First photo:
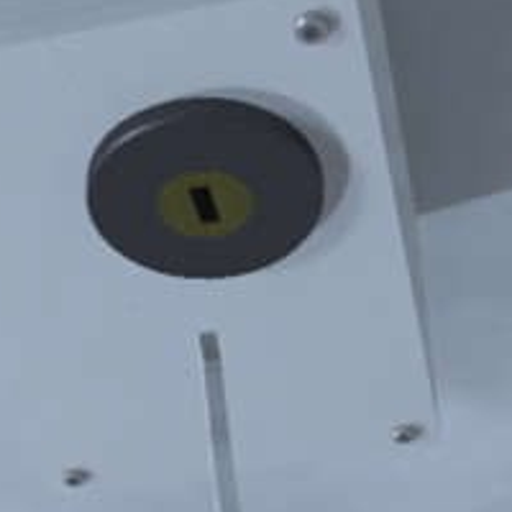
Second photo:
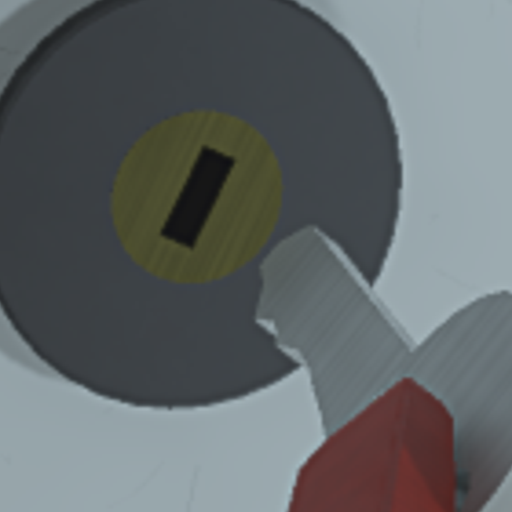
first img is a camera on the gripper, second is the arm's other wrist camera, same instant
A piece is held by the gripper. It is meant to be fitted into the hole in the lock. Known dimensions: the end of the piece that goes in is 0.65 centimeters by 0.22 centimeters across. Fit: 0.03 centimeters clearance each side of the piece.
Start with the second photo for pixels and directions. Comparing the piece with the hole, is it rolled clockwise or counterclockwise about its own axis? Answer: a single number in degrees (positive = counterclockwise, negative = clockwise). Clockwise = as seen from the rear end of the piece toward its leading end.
-14
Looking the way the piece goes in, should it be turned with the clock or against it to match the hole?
Against it
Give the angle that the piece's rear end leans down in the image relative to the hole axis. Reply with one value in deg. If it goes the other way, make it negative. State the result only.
-1
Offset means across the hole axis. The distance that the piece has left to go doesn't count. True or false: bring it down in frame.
True
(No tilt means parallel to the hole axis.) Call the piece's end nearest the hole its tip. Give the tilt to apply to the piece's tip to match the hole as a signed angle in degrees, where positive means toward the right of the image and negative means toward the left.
-6°
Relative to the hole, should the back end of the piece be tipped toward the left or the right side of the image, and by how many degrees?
Toward the right side, 6 degrees
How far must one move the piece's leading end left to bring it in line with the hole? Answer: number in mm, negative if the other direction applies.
0
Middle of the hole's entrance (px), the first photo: [204, 204]
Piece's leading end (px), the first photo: [207, 337]
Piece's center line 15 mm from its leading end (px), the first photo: [219, 436]
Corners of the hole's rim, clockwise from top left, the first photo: [187, 187], [208, 184], [221, 221], [201, 224]
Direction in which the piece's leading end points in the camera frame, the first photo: [-0.09, -0.80, 0.59]
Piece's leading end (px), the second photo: [282, 263]
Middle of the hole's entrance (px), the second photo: [197, 197]
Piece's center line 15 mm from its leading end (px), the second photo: [329, 331]
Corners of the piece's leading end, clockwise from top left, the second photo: [279, 241], [305, 262], [285, 286], [259, 265]
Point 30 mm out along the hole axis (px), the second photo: [318, 320]
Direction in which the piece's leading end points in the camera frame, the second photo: [-0.24, -0.02, 0.97]
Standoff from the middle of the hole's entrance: 21 mm
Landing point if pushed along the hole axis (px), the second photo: [202, 184]
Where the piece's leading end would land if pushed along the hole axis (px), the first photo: [207, 209]
